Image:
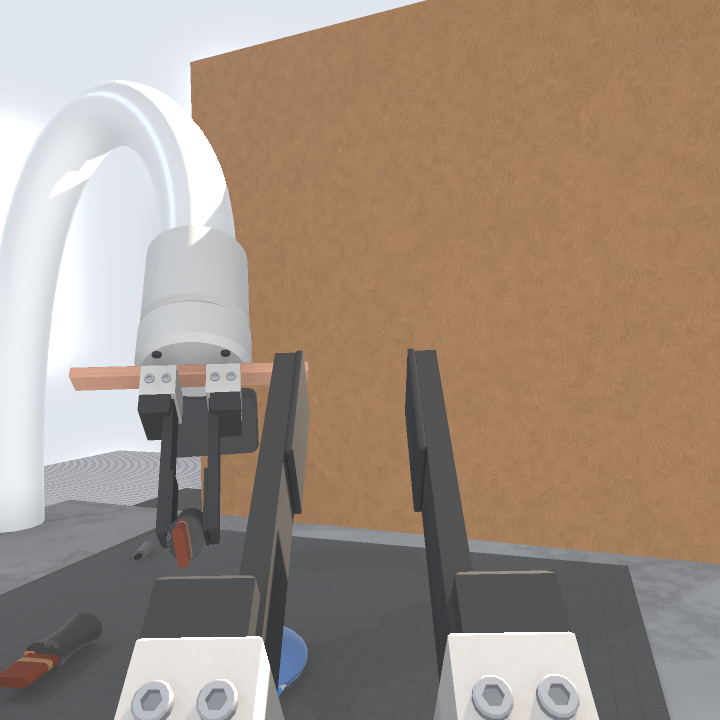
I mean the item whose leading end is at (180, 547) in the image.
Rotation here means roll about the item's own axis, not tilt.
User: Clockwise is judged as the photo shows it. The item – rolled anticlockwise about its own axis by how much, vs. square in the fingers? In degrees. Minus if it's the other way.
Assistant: 9

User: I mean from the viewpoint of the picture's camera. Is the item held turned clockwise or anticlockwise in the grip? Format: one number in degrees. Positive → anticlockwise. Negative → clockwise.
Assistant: 9

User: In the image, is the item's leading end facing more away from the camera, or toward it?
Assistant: toward

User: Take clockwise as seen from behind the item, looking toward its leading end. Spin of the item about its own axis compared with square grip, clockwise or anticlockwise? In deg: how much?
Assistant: clockwise, 9 degrees
